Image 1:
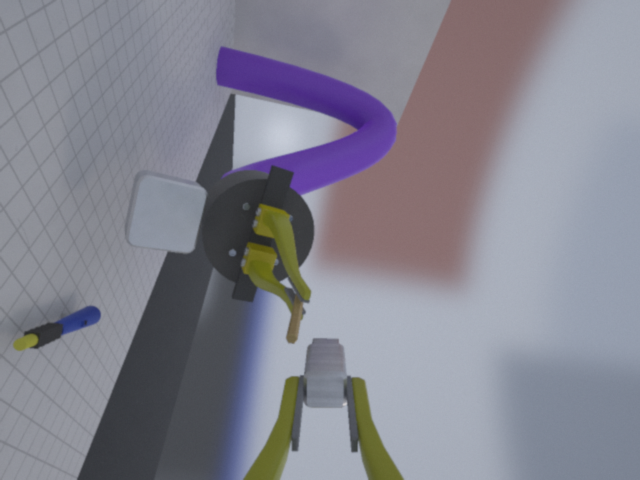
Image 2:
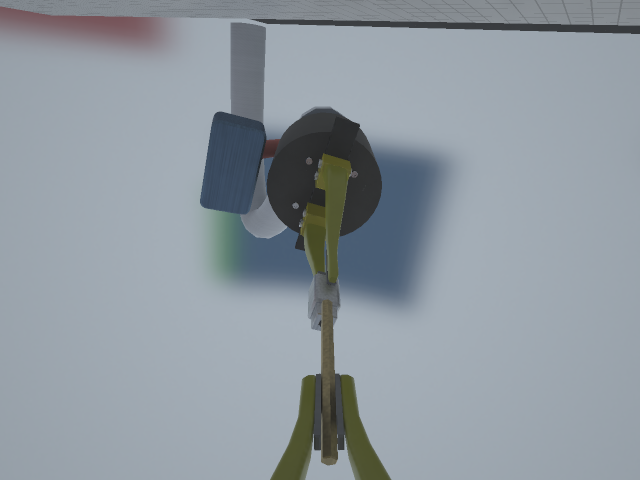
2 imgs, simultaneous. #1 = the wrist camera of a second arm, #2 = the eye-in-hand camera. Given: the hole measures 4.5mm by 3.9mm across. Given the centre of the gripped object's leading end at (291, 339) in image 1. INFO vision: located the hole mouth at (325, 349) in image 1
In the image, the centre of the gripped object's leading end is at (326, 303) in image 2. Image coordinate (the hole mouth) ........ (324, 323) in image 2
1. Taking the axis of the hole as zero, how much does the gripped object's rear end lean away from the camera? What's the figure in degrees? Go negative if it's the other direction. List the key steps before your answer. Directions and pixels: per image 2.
If it were straight, the gripped object would be seen about 42° from end-on
It's seen about 41° from end-on
Its rear end leans 42 - 41 = 1° nearer to the camera, so its leading end points further from the camera
Answer: -1

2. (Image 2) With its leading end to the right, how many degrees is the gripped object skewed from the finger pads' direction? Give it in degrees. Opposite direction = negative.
0

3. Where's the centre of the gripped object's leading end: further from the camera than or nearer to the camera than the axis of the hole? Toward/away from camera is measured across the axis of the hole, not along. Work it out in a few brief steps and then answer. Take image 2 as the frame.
Image 2: leading end at (326, 303), hole at (324, 323)
Image 1: leading end at (291, 339), hole at (325, 349)
Let g be the gap along the axis, d the offset away from image 2's camera, and s the offset to the right in image 2
s ≈ 1.1 mm
In image 2 it looks -7.4 mm out along the axis: 0.7 g + 0.71 d = -7.4
In image 1 it looks -11.7 mm across the axis (right is positive): 0.95 d - 0.31 s = -11.7
Solving: g = 1.6 mm, d = -12.0 mm
Answer: nearer
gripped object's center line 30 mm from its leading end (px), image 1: (298, 306)
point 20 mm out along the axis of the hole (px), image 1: (325, 324)
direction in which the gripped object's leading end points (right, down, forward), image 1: [-0.01, 0.20, -0.98]
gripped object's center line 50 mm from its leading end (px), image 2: (329, 439)
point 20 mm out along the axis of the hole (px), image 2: (324, 366)
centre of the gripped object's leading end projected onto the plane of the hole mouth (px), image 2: (326, 300)
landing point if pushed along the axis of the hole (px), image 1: (291, 341)
